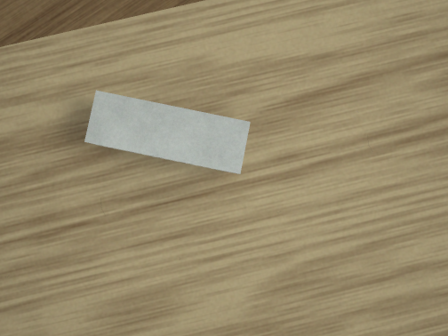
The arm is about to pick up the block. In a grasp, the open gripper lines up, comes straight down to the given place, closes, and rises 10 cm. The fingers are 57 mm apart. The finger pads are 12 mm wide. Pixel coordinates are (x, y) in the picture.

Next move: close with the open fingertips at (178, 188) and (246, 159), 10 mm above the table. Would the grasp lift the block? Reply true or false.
false
